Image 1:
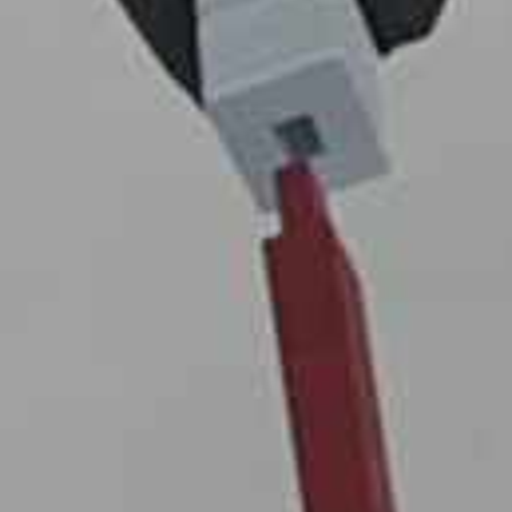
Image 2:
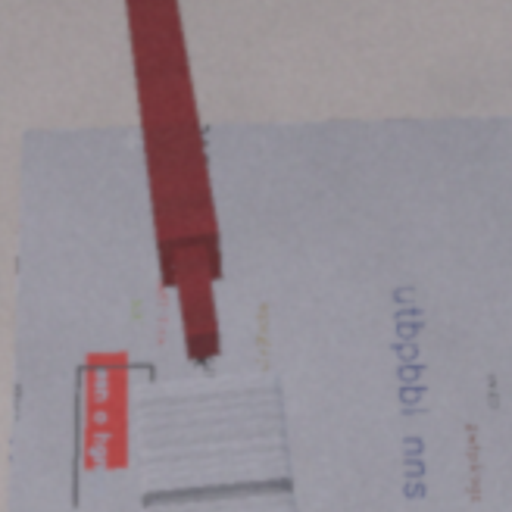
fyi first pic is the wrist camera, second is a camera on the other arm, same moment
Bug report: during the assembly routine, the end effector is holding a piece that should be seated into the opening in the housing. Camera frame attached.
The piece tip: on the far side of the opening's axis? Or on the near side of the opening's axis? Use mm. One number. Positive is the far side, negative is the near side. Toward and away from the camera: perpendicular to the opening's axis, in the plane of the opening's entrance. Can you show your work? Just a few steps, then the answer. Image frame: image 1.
Image 1: leading end at (299, 181), opening at (300, 139)
Image 2: leading end at (203, 346), opening at (210, 418)
Let g be the gap along the axis, d the offset away from image 1's camera, and s the offset to the right in image 1
s ≈ -0.4 mm
In image 1 it looks 3.2 mm out along the axis: 0.68 g + 0.74 d = 3.2
In image 2 it looks 6.2 mm out along the axis: 0.86 g - 0.49 d - 0.14 s = 6.2
Solving: g = 6.3 mm, d = -1.5 mm
Answer: -1.5
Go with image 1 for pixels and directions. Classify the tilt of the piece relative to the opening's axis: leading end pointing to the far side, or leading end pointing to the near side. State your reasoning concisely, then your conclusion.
If it were straight, the piece would be seen about 44° from end-on
It's seen about 41° from end-on
Its back end leans 44 - 41 = 3° to the near side, so its leading end points to the far side
Answer: Far side
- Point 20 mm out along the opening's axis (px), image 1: (320, 325)
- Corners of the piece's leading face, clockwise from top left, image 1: (271, 168), (307, 155), (326, 194), (291, 207)
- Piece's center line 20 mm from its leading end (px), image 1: (327, 366)
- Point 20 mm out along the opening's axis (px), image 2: (191, 231)
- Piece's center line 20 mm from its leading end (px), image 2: (175, 161)
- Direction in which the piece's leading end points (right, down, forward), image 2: [0.12, 0.91, -0.40]
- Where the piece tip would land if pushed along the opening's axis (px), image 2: (209, 408)
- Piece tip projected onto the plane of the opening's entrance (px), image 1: (293, 125)
